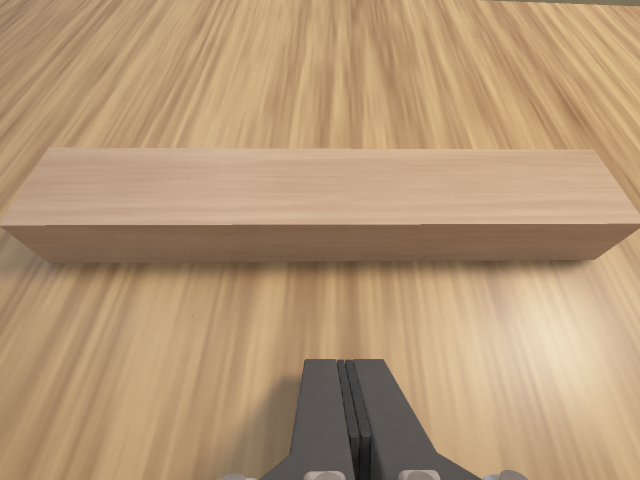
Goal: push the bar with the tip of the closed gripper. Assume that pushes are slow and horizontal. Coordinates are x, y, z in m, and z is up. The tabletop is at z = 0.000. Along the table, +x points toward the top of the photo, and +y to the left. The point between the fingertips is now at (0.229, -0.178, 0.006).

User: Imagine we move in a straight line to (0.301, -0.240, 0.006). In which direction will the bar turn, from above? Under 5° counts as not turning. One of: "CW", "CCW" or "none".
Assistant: CCW

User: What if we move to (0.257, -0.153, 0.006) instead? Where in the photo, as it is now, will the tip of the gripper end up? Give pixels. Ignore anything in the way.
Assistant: (271, 295)

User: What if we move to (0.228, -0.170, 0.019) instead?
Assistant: (321, 373)

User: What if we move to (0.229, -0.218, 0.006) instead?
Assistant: (474, 380)

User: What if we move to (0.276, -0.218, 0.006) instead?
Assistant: (442, 252)

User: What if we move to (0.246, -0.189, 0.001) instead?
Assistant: (373, 329)
